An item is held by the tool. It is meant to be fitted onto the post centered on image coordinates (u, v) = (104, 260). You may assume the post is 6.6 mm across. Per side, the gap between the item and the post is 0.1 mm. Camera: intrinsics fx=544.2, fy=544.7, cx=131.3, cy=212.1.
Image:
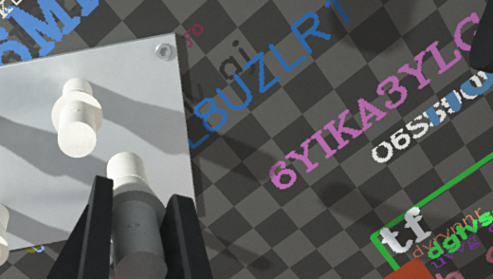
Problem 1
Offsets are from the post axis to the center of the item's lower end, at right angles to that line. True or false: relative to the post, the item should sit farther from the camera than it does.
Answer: True
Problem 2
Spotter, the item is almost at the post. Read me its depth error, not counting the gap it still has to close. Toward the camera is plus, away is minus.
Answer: +40.4 mm
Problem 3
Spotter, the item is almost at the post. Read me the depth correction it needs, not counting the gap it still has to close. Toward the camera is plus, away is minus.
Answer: -40.4 mm
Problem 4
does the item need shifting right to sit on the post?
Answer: no
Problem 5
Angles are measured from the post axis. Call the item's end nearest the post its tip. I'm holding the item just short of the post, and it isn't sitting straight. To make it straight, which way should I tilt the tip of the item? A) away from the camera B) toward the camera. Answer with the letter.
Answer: A
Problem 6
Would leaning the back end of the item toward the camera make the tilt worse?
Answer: No
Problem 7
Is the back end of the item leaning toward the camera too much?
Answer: No
